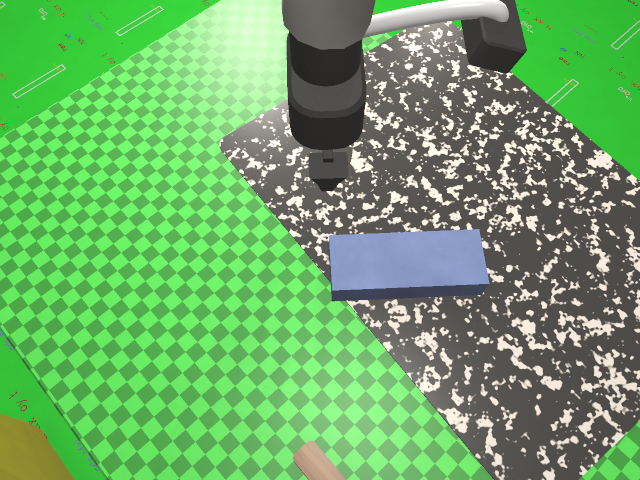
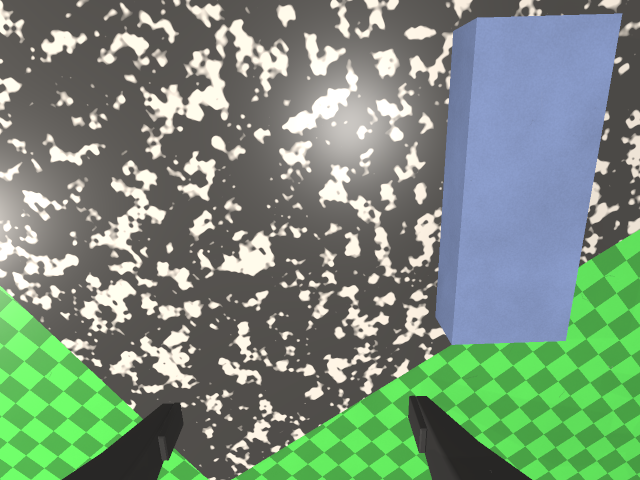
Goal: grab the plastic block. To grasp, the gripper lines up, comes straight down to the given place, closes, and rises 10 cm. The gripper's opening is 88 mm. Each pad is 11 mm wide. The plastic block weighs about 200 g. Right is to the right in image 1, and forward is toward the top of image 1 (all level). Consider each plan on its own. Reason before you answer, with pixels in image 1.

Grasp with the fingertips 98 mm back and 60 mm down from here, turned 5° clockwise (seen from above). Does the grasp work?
Open fingertips: [322, 311] and [326, 226]
Their height above the table: 9 mm
Way in: clear.
The fingers overlap it by 19 mm from their tips.
They meet a corner or a slope.
That's too steep for friction to hold.
Answer: No.

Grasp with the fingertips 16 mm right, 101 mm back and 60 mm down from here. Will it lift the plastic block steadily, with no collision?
Open fingertips: [339, 228] and [344, 313]
Their height above the table: 9 mm
Way in: clear.
The fingers overlap it by 19 mm from their tips.
Width at the pads: 54 mm
Once gripped, the pads press on it head-on.
Weight: about 200 g
Center of mass: [405, 265], 60 mm horizontally from the middle of where it's gripped
The pads can hold that.
Answer: Yes.

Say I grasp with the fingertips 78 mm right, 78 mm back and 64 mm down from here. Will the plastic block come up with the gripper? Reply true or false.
Open fingertips: [400, 210] and [409, 292]
Their height above the table: 5 mm
Way in: a finger hits the plastic block at [418, 284].
Answer: false

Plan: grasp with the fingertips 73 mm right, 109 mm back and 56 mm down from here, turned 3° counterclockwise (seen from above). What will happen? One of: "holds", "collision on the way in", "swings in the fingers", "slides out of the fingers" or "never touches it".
Open fingertips: [395, 234] and [410, 321]
Their height above the table: 13 mm
Way in: clear.
The fingers overlap it by 15 mm from their tips.
Width at the pads: 55 mm
Once gripped, the pads press on it head-on.
Weight: about 200 g
Center of mass: [405, 265], 5 mm horizontally from the middle of where it's gripped
The pads can hold that.
Answer: holds
